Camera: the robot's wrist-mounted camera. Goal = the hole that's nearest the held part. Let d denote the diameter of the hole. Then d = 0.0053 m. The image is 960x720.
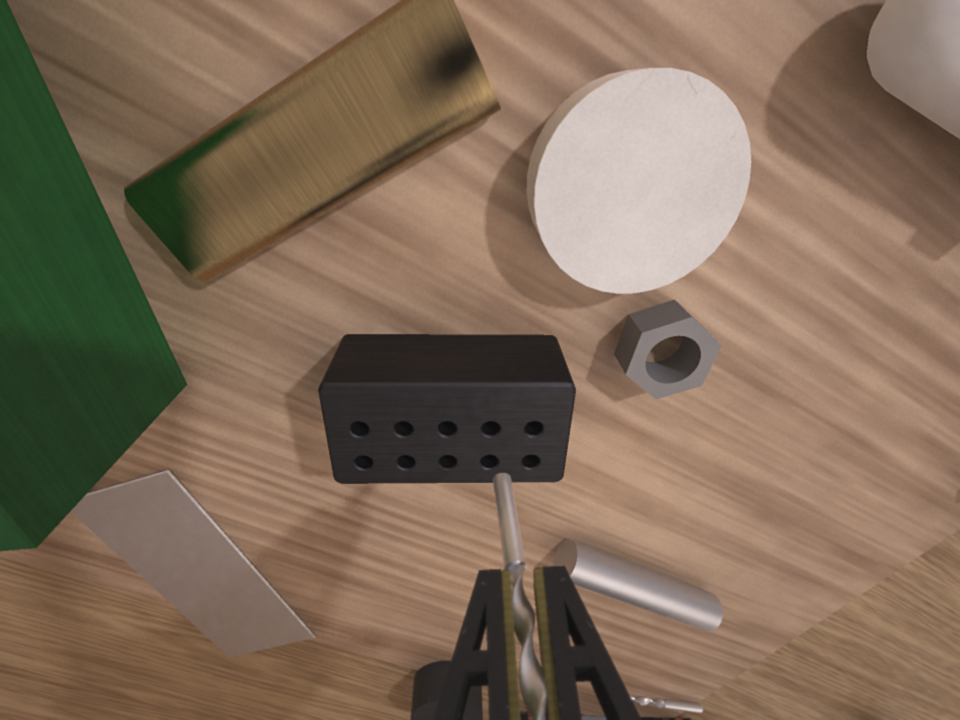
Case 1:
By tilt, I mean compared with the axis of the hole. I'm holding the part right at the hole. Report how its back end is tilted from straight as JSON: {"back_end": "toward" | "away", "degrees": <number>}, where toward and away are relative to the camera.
{"back_end": "away", "degrees": 2}
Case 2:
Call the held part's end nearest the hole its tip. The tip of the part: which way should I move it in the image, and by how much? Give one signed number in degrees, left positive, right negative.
-2°
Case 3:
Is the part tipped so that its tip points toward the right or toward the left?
Its tip points toward the left.
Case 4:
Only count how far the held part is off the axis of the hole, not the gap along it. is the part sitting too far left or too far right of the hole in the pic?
too far right
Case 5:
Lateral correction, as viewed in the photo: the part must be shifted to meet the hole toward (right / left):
Left
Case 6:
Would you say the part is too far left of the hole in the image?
No
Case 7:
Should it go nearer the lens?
No
